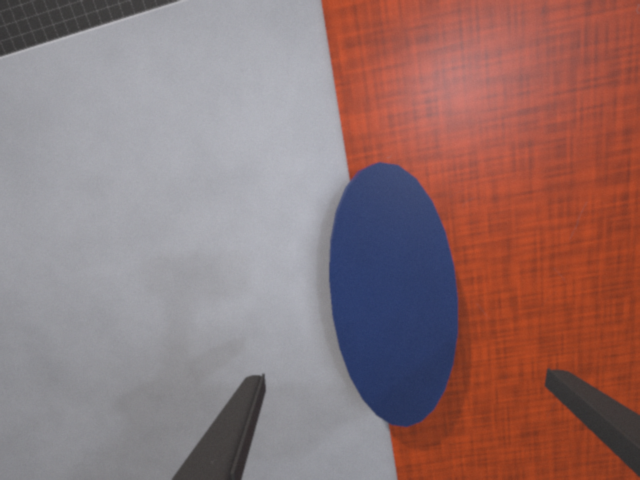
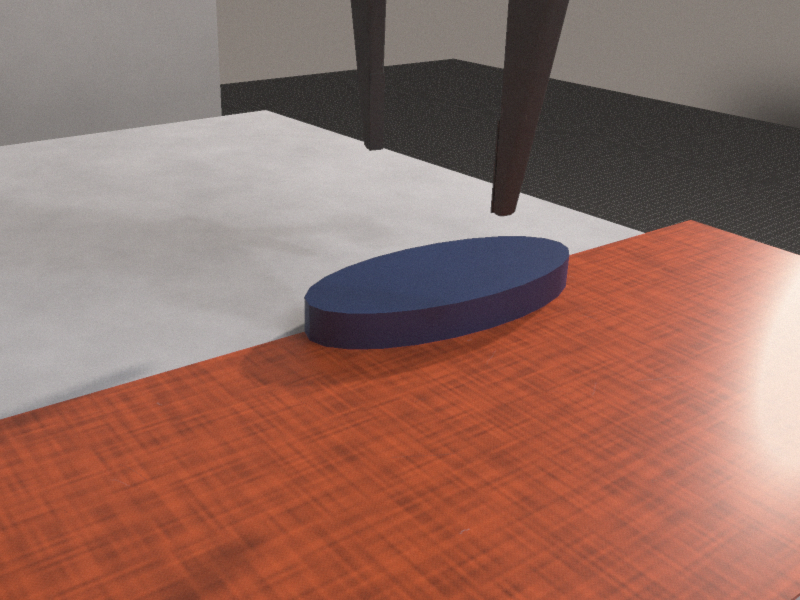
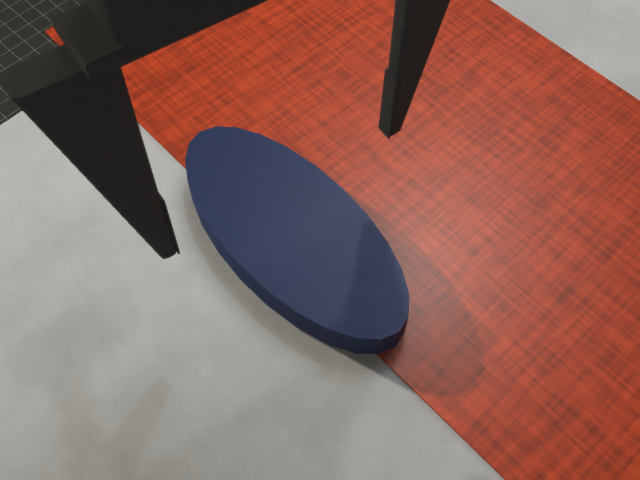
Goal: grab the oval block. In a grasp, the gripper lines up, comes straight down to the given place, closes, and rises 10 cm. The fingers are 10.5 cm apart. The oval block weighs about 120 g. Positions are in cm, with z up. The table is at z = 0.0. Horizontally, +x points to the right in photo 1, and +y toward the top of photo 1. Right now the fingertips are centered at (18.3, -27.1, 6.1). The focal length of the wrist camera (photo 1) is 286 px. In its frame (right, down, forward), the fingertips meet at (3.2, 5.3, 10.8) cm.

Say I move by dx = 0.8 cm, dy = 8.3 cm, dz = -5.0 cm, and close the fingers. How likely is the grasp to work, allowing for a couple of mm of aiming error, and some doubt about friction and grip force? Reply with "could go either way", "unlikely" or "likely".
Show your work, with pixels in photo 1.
Open fingertips: (295, 164) and (513, 155)
Their height above the table: 1.1 cm
Way in: clear.
The fingers overlap it by 0.6 cm from their tips.
They meet a corner or a slope.
That's too steep for friction to hold.
Answer: unlikely

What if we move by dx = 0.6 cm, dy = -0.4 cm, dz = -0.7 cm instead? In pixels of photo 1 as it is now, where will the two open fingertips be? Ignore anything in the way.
(284, 377) and (544, 373)
